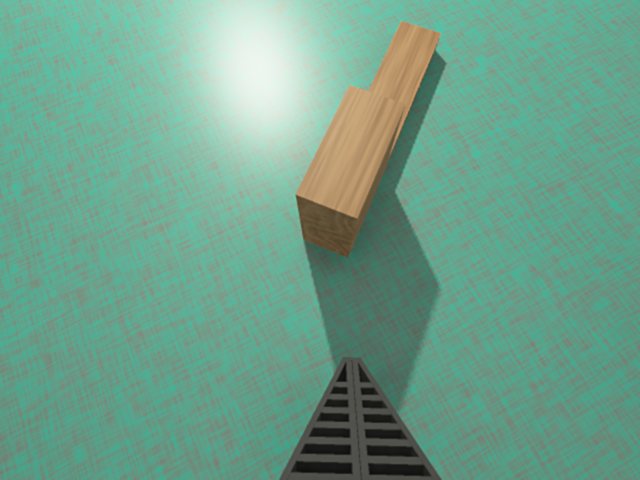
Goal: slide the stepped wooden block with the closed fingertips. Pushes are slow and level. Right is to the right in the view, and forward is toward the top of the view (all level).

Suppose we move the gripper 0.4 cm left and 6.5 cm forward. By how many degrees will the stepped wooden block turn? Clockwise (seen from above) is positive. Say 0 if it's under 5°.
0

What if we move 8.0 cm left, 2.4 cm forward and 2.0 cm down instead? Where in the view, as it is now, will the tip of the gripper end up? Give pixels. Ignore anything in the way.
(166, 310)

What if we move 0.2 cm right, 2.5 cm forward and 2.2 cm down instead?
(350, 307)

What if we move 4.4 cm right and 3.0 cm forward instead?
(461, 288)

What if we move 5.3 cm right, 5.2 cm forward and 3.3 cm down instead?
(450, 255)

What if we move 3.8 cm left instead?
(249, 367)

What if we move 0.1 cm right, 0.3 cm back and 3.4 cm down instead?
(347, 373)
